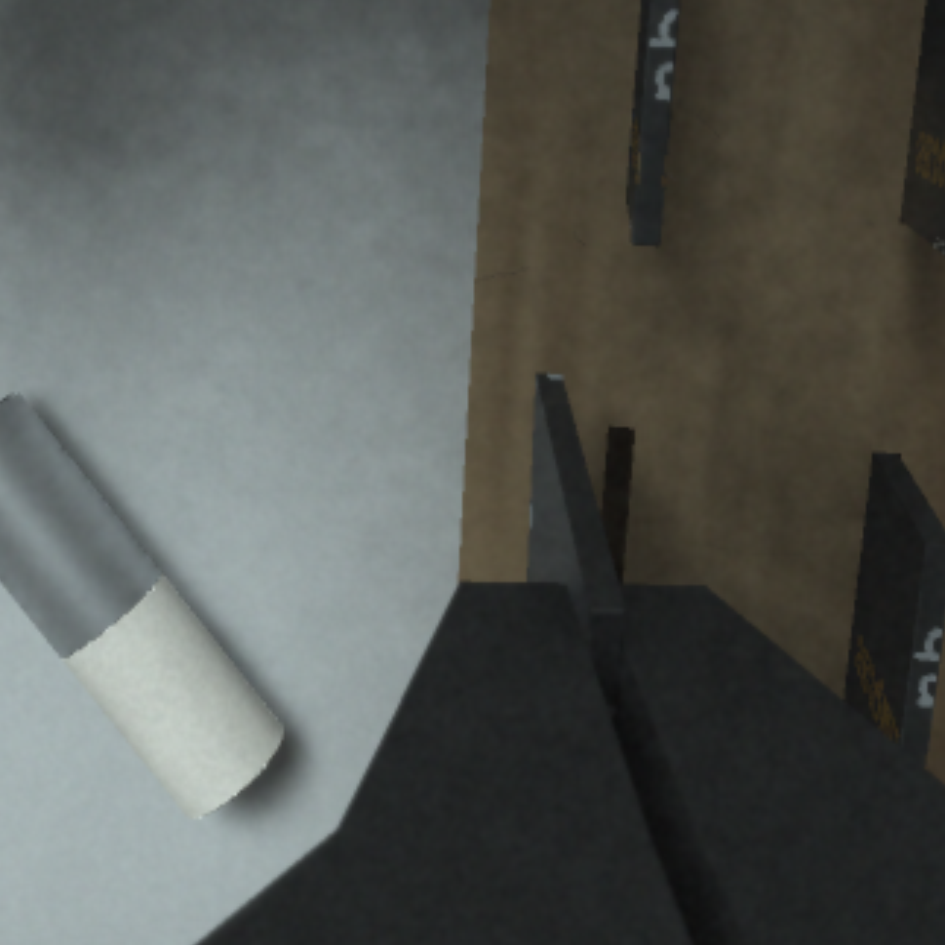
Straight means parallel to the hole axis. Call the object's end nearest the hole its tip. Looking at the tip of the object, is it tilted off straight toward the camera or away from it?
Toward
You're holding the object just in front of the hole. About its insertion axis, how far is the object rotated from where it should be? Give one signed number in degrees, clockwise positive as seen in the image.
-2°
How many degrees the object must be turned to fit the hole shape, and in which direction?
2° clockwise
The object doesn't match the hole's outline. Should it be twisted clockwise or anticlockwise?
clockwise
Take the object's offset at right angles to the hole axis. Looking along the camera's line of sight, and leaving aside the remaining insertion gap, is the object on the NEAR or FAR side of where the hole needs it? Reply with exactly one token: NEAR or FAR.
NEAR
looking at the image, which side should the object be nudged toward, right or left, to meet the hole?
right
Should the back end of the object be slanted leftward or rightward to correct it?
It should be slanted leftward.
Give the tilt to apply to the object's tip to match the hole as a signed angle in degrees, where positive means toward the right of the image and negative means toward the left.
+9°
